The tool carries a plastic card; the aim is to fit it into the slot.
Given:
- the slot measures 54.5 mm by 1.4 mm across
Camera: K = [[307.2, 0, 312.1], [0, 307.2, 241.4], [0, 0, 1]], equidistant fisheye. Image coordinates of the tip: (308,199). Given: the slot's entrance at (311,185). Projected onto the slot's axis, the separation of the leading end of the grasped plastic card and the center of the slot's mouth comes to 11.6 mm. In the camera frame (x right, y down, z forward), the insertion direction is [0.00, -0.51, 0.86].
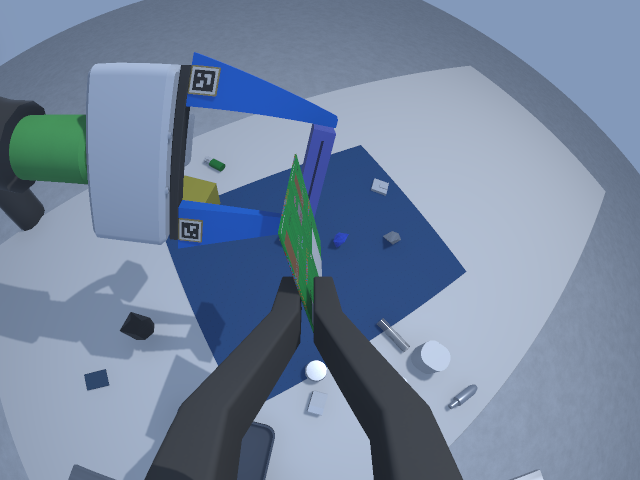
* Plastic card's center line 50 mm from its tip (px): (307,247)
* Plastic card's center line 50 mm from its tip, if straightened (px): (307,247)
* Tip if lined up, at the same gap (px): (311,193)
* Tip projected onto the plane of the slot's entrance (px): (308,192)

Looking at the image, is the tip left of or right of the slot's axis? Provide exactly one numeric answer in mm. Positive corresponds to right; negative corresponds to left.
-2

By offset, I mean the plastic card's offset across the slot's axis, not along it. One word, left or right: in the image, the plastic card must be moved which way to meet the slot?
right

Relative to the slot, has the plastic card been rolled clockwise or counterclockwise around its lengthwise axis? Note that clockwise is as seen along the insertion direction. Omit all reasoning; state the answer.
Counterclockwise

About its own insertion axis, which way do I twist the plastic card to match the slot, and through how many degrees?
Clockwise, through 27 degrees.

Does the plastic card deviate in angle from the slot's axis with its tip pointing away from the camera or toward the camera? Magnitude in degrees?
0°

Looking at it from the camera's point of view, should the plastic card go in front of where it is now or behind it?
front

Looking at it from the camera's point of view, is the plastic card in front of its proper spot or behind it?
behind

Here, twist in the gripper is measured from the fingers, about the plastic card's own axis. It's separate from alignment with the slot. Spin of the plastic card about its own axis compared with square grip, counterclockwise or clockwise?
Counterclockwise
